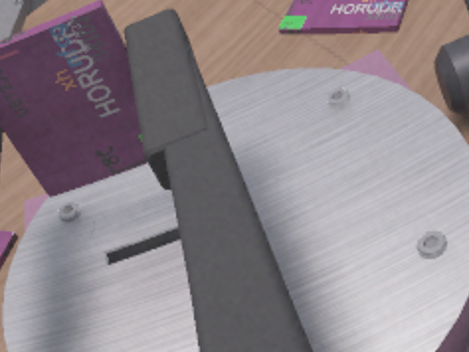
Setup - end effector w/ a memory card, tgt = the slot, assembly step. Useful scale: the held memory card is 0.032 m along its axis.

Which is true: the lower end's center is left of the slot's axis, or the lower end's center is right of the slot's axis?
Left

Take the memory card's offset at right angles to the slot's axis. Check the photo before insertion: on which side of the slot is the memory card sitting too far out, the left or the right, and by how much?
The left, 3 mm

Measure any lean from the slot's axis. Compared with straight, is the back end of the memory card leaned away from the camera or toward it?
Away from the camera

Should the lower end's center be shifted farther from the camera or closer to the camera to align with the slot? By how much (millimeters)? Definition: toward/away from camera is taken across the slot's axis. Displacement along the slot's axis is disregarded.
10 mm closer

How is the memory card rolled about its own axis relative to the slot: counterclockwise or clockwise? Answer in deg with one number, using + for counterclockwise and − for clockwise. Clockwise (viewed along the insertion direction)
-2
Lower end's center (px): [113, 172]
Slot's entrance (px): [174, 233]
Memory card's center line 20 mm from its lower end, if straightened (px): [65, 90]
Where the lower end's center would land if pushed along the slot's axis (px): [137, 210]
